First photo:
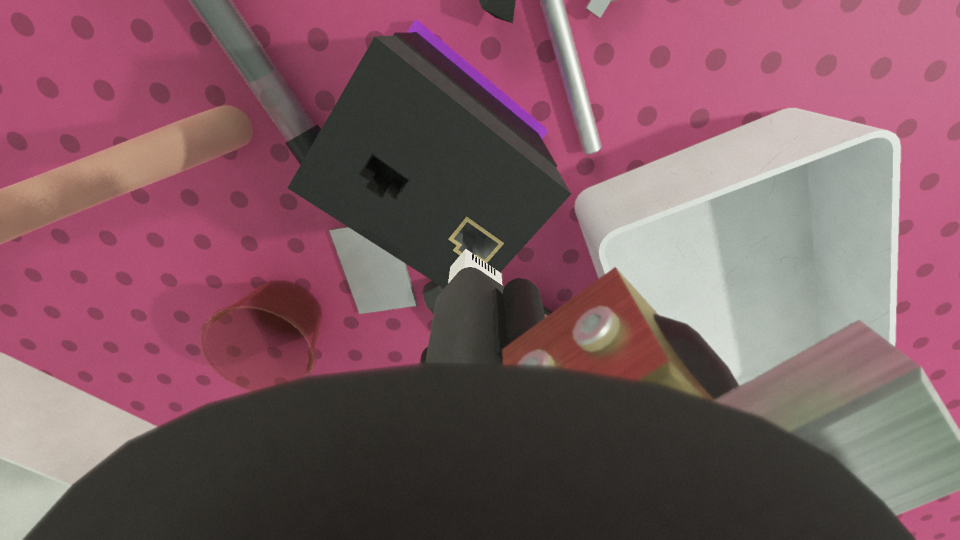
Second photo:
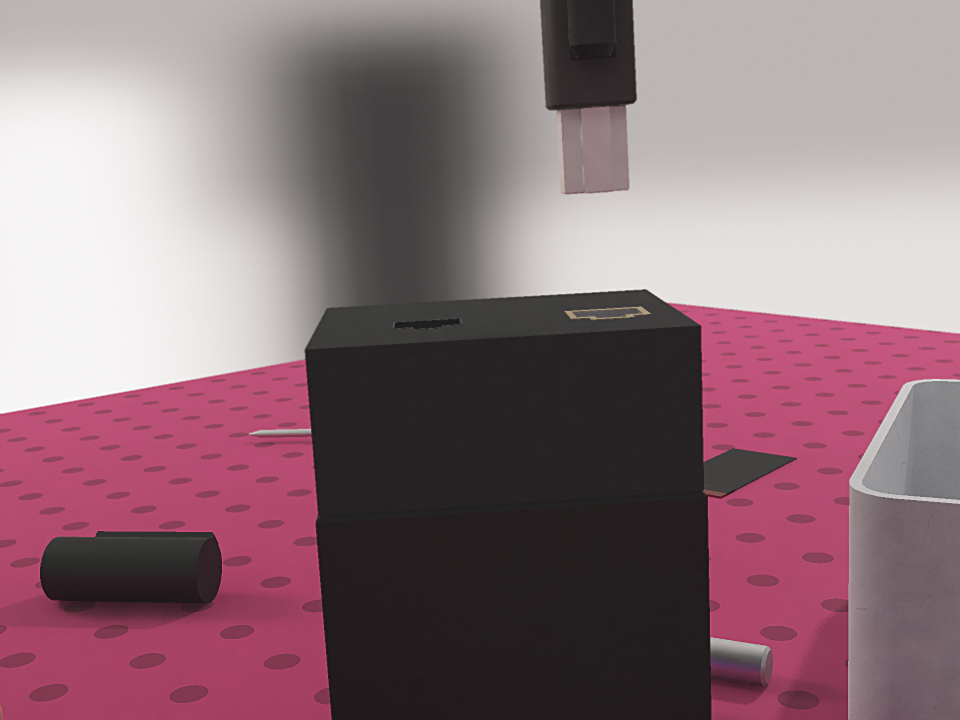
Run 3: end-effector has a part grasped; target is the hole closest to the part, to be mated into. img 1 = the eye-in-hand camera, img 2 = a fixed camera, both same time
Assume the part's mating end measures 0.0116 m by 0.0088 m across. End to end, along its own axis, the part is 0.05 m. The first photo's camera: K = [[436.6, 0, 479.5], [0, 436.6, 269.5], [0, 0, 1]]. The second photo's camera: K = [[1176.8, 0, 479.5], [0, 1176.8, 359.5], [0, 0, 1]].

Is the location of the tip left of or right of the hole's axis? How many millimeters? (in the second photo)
1.5 mm left
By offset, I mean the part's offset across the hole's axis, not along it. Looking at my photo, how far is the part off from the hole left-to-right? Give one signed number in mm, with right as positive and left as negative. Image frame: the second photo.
-1.5 mm
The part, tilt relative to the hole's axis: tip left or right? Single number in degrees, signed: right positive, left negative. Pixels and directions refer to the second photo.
1
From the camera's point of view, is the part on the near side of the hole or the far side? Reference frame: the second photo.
The far side.
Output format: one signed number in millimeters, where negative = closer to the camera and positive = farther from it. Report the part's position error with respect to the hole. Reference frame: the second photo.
1.5
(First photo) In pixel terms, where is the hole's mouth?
(476, 241)
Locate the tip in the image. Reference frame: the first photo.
(475, 269)
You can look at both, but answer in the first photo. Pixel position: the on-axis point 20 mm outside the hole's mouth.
(475, 273)
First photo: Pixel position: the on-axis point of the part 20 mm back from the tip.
(474, 312)
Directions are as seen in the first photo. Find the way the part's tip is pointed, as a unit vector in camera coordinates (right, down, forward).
[0.00, -0.47, 0.88]
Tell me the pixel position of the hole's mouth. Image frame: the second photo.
(607, 312)
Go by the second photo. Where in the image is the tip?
(594, 191)
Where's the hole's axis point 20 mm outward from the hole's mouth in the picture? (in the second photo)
(603, 202)
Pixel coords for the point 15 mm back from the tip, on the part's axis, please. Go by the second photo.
(590, 107)
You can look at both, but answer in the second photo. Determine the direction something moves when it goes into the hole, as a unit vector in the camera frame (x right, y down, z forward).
[0.05, 0.98, 0.19]
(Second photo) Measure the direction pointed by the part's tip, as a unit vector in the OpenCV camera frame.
[0.07, 0.98, 0.18]
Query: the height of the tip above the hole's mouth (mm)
22.0
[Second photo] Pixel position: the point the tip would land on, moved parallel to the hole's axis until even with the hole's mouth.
(598, 311)
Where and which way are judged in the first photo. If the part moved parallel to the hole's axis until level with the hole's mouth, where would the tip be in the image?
(476, 235)
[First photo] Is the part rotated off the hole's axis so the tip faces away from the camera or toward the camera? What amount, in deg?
1° away
